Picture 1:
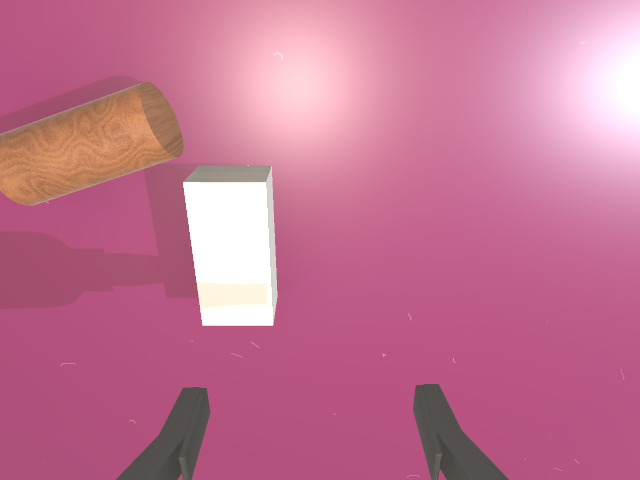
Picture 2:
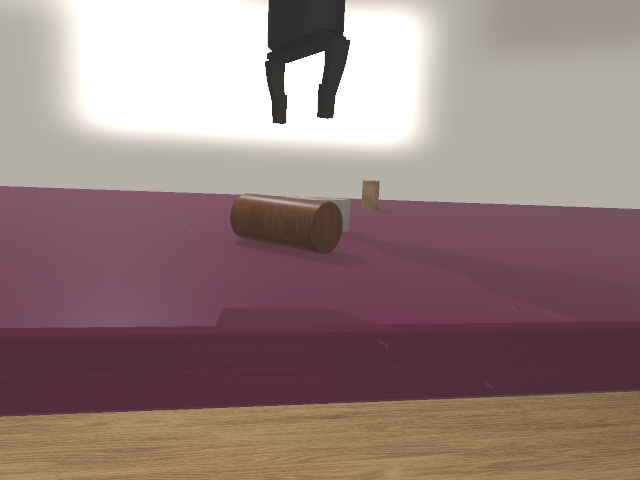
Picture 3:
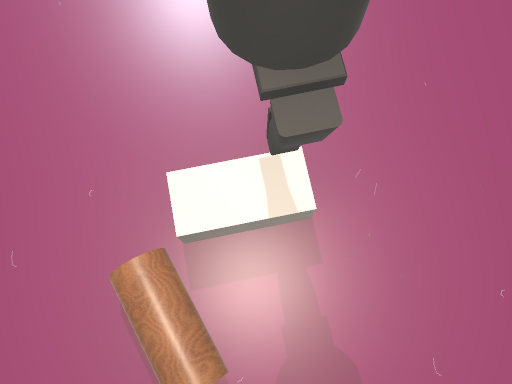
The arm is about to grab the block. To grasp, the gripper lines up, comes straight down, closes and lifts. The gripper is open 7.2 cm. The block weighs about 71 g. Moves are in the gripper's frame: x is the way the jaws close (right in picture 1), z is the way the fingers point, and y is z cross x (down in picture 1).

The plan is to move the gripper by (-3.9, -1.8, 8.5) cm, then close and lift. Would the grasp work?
Yes
